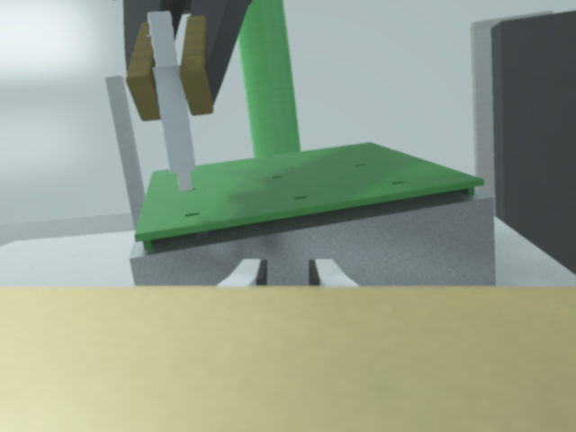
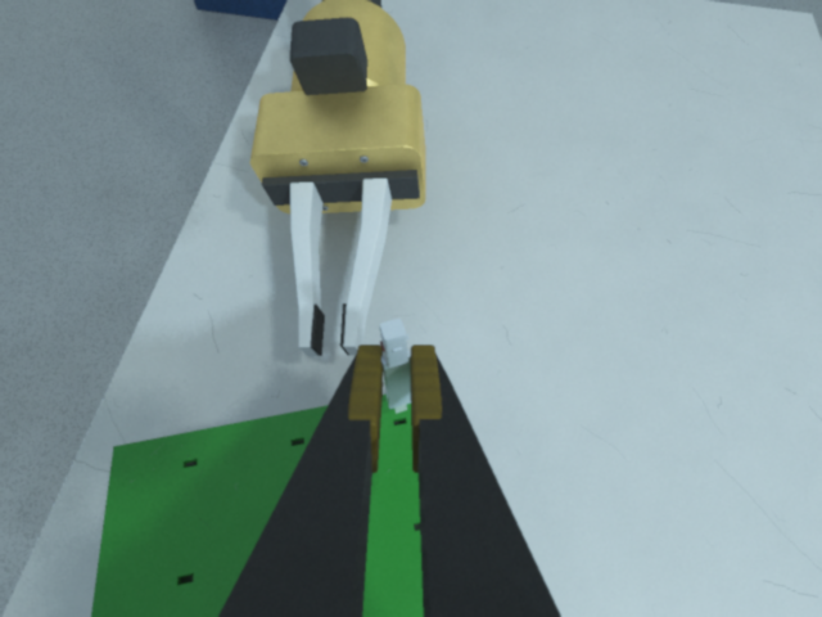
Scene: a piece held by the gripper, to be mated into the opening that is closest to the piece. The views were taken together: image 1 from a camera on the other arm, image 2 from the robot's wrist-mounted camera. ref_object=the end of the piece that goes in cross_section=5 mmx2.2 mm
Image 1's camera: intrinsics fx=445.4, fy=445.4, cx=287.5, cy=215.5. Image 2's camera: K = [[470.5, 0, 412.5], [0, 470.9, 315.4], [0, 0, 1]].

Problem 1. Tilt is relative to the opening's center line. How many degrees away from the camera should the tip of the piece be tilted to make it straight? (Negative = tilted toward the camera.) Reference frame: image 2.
2°
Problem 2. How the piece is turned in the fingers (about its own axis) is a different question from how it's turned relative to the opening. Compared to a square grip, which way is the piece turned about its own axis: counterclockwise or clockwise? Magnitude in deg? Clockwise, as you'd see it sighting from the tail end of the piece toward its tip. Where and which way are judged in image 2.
Unclear from this view: probably between 7° counterclockwise and 36° counterclockwise. I'd look again from closer, or from another side.
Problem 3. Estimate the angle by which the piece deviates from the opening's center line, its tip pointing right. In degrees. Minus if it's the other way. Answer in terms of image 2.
1
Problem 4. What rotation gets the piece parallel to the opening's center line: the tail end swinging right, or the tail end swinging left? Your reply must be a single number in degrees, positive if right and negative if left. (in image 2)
1
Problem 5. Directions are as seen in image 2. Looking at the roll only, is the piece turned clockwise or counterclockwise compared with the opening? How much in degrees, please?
Unclear from this view: somewhere between 0° and 29° counterclockwise. I'd look again from closer, or from another side.
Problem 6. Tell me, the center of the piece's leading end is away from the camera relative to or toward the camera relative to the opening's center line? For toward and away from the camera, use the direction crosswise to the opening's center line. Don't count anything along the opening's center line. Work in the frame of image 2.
Away
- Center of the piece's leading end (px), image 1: (185, 189)
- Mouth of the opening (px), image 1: (192, 214)
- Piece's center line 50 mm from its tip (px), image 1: (165, 55)
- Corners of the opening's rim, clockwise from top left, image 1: (185, 214), (199, 212), (199, 214), (185, 216)
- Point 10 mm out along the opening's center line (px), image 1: (188, 190)
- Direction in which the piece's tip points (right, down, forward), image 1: [0.07, 0.94, 0.34]
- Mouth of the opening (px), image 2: (399, 421)
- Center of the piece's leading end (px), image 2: (400, 409)
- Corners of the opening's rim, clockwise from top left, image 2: (393, 419), (405, 417), (406, 423), (394, 425)
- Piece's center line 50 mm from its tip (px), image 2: (395, 351)
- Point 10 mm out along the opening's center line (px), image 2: (399, 413)
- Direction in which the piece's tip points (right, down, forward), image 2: [0.02, 0.56, 0.83]
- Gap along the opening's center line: 10.8 mm
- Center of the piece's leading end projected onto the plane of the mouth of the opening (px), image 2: (401, 418)
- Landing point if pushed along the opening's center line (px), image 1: (190, 215)
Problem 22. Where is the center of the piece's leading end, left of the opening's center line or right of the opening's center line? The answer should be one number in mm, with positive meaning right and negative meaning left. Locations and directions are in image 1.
-0.8
